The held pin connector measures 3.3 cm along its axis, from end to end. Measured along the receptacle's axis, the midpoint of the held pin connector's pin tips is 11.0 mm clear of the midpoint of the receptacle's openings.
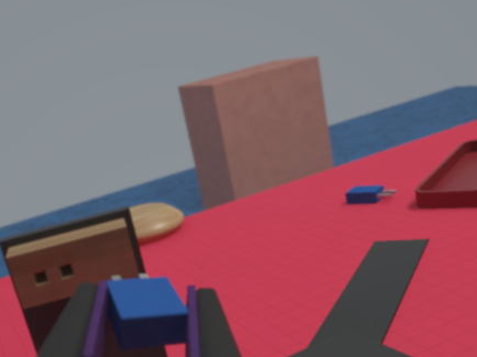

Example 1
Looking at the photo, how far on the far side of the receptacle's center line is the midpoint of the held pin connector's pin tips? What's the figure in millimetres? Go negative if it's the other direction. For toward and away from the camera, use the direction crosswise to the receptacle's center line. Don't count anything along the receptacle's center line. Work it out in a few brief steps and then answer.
Tip at x=129, y=278, receptacle at x=53, y=274
Gap along the axis ≈ 11.0 mm
Pushed straight in, it lands at x=126, y=267
Its miss has a component of 0.9 px nearer to the camera
Scale that way ≈ 3.13 px/mm
Offset = 0.9 / 3.13 = 0.3 mm
=> -0.3
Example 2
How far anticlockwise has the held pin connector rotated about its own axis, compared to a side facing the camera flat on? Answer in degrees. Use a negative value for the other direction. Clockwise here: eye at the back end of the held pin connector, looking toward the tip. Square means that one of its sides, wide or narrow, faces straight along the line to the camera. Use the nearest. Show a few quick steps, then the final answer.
Across its tip, its midline runs from x=111, y=279 to x=146, y=277
Square to the camera, that would run from x=113, y=286 to x=145, y=270
So it's rolled about 25° clockwise
=> -25
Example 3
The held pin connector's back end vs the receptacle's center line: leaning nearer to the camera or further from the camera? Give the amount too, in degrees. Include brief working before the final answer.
Tip at x=129, y=278
30 mm back along its center line: x=152, y=326
If it were straight, that would be at x=139, y=317
The difference has a component of 10.8 px further from the camera
At about 3.72 px/mm, that's 10.8 / 3.72 = 2.9 mm
Its back end leans asin(2.9 / 30) = 6° that way, so its tip points nearer to the camera
=> further, 6°
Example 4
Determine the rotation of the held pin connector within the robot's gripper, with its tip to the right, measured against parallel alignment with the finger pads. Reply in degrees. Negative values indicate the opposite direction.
-15
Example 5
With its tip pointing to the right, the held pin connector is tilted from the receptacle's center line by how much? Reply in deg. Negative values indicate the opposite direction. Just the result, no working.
-6
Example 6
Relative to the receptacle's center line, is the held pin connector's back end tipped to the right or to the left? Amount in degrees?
right, 6°
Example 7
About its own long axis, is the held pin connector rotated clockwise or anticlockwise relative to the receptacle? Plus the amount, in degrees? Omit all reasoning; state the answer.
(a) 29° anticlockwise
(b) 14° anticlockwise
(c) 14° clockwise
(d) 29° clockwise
c
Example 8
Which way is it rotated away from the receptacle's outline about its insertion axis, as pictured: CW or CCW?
CW
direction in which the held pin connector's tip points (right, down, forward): [-0.26, -0.40, 0.88]
